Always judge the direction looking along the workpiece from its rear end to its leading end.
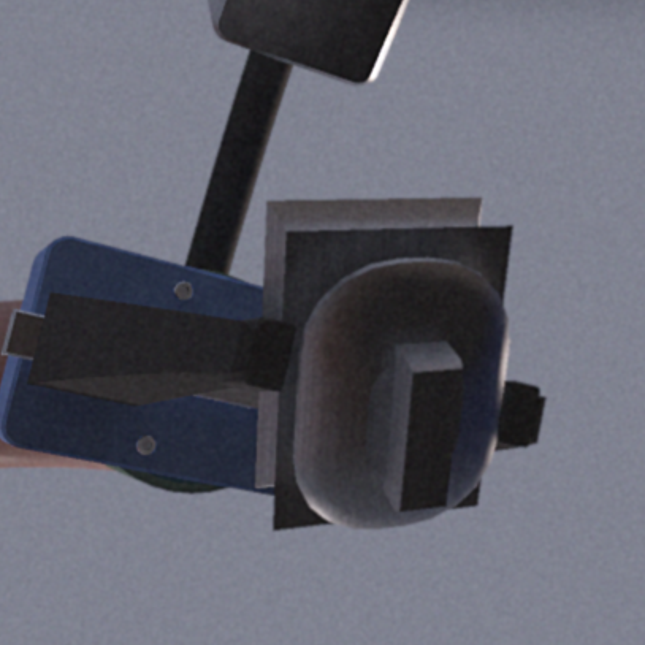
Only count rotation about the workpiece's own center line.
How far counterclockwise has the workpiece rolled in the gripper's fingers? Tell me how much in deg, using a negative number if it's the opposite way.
-17
